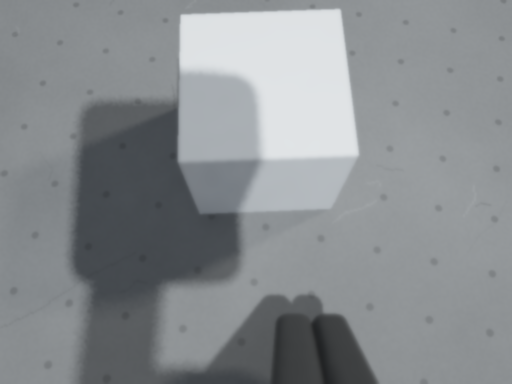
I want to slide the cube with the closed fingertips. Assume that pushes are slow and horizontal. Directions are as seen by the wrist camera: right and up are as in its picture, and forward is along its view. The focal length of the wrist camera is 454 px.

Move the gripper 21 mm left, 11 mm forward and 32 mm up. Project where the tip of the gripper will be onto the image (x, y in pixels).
(208, 182)

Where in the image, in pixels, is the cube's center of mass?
(263, 121)

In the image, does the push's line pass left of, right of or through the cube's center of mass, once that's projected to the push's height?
Left of it

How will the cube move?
It slides, and turns clockwise by about 20° (seen from above).
